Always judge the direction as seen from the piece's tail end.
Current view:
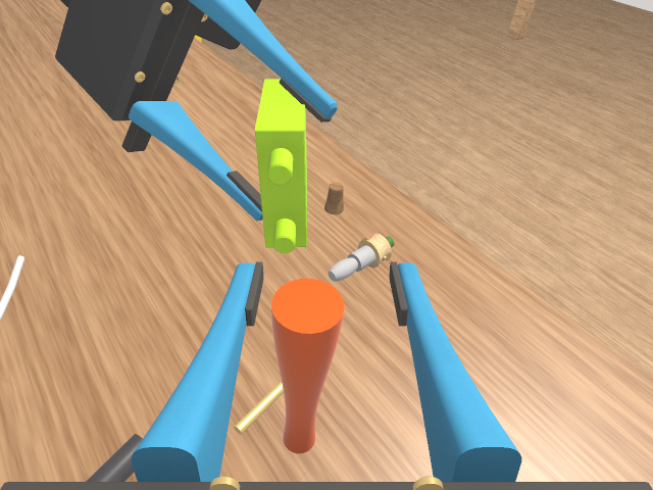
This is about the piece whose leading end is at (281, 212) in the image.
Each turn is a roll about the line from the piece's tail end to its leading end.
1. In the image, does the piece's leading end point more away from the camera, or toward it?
Toward
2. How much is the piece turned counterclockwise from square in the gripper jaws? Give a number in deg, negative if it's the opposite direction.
-32
